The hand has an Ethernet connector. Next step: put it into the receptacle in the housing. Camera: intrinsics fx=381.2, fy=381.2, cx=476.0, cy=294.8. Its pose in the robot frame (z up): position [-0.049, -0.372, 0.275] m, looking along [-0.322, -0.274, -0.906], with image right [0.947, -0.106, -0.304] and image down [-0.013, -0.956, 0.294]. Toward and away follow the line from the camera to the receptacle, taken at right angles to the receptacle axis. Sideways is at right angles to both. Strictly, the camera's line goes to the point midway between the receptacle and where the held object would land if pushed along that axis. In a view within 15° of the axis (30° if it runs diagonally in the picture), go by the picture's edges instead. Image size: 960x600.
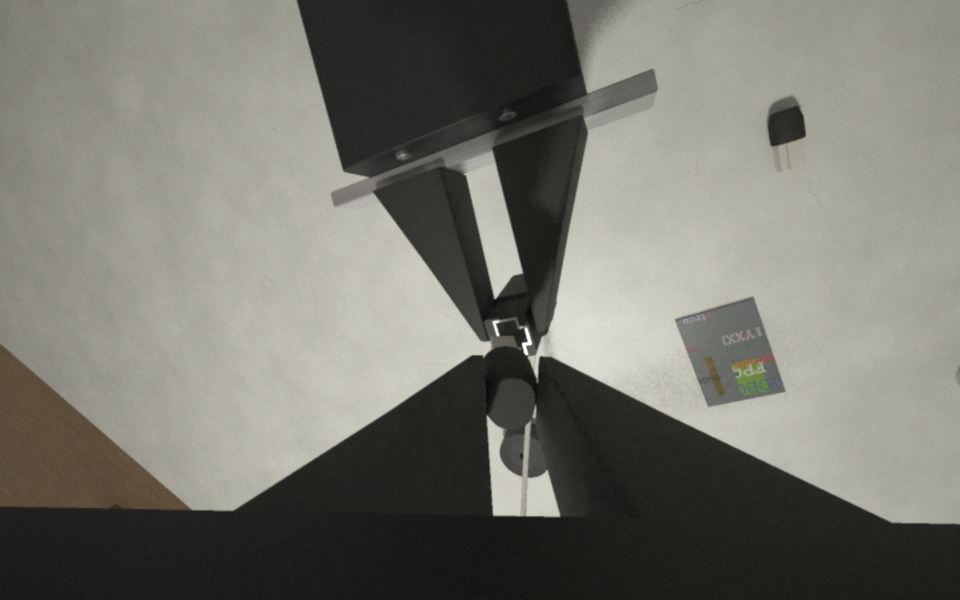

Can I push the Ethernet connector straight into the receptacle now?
No. Swing the Ethernet connector's tail end 12° left and 16° to the far side, pivoting on its leading end. Roll it 18° counterclockwise, as seen from its tail end. Then slide it straight in.
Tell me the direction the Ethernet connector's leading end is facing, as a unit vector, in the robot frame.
[-0.31, -0.10, -0.94]
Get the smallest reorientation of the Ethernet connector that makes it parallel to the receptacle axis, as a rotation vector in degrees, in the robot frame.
[8, -18, -1]
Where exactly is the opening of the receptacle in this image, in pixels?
(510, 337)
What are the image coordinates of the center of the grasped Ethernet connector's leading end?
(501, 354)
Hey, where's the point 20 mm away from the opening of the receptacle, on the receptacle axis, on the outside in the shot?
(494, 368)
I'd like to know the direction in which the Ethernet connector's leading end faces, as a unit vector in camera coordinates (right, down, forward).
[0.00, -0.18, 0.98]
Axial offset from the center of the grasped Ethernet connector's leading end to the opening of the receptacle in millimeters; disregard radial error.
11.7 mm
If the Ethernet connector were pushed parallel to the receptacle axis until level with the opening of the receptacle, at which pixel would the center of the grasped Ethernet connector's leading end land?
(510, 337)
